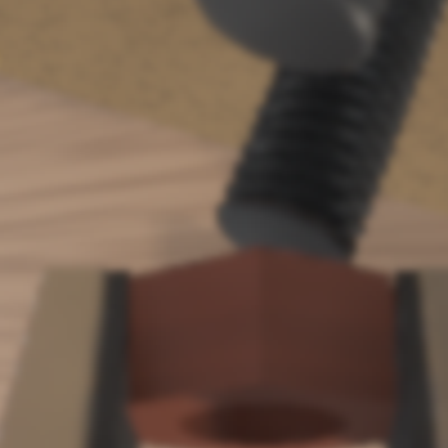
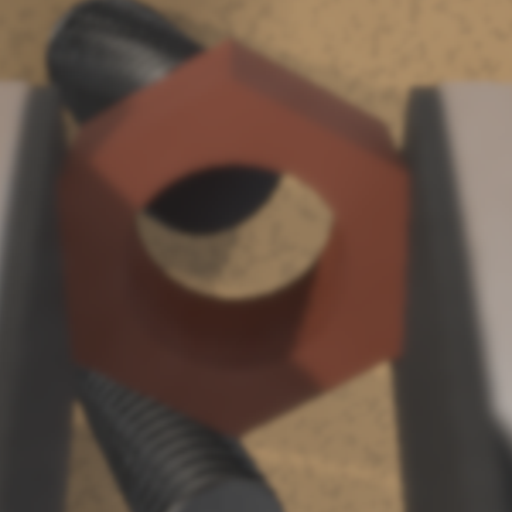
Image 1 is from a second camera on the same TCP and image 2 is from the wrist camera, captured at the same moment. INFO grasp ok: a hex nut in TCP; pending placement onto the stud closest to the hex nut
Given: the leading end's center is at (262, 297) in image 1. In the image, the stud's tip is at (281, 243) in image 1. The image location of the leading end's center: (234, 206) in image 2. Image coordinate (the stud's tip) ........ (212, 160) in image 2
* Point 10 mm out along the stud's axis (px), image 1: (237, 356)
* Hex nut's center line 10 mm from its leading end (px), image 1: (262, 423)
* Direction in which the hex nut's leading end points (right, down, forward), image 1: [0.00, -0.93, 0.38]
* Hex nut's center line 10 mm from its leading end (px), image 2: (234, 269)
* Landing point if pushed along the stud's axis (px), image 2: (207, 178)
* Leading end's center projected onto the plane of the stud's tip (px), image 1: (286, 238)

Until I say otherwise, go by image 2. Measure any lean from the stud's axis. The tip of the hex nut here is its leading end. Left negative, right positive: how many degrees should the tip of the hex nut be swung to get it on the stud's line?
-20°

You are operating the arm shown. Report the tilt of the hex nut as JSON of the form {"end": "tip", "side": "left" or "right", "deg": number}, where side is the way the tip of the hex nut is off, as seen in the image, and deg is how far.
{"end": "tip", "side": "right", "deg": 20}

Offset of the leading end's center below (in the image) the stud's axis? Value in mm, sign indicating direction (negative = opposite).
1.3

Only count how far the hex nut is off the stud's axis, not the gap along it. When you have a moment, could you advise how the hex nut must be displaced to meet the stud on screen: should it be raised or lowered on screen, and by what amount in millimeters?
Raised, 1.3 mm

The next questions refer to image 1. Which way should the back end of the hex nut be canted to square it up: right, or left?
It should be canted left.
